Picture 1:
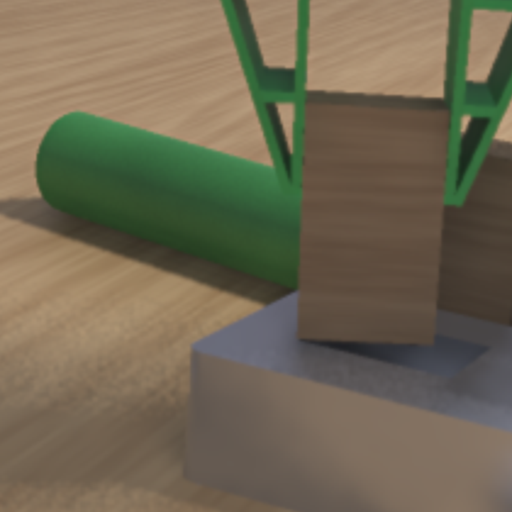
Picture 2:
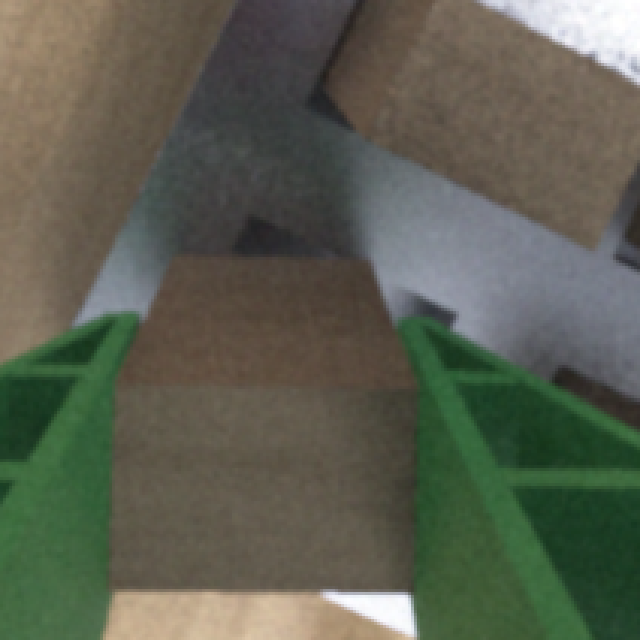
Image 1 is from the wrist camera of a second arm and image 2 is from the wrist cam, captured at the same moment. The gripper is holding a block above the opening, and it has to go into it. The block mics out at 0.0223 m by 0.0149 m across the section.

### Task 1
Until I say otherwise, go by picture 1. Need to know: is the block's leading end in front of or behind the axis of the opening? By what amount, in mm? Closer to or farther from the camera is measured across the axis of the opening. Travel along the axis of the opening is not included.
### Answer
2 mm behind
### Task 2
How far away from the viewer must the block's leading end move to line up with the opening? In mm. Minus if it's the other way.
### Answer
-2
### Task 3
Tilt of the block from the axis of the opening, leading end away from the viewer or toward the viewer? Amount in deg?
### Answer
2.1° toward
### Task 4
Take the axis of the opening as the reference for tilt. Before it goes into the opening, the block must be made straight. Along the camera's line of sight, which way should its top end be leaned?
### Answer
Toward the camera
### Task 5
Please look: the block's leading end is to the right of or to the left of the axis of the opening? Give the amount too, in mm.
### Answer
6 mm left
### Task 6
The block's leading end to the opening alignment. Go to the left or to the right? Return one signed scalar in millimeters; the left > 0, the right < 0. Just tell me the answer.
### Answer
-6
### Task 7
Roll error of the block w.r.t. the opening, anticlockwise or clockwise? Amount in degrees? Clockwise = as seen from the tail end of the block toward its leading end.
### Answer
25.1° anticlockwise
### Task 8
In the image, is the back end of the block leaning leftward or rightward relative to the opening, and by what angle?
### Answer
Leftward, 3.2°
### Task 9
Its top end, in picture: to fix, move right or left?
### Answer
right
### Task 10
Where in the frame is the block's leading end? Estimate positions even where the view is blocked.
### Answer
[364, 329]
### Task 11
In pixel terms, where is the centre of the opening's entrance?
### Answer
[396, 343]
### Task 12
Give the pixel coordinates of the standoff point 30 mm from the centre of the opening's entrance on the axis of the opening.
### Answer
[417, 165]
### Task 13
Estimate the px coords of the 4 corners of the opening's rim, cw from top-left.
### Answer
[297, 340], [346, 312], [491, 347], [450, 378]
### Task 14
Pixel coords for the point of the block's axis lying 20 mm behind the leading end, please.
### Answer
[370, 211]
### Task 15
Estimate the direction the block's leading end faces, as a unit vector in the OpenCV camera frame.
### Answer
[-0.07, 0.93, 0.36]
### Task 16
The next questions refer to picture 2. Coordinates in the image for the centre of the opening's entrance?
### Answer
[317, 341]
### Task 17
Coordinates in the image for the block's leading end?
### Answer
[270, 322]
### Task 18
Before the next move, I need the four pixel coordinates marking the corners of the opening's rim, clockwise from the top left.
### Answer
[250, 213], [458, 314], [383, 467], [172, 368]
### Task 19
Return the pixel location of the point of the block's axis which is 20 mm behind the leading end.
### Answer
[267, 393]
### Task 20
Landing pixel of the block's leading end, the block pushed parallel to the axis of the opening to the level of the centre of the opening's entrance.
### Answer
[270, 319]
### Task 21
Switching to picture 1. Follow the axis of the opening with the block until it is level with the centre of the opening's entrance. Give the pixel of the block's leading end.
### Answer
[363, 335]
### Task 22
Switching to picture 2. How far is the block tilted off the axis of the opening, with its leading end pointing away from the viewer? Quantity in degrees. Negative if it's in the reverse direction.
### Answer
2.9
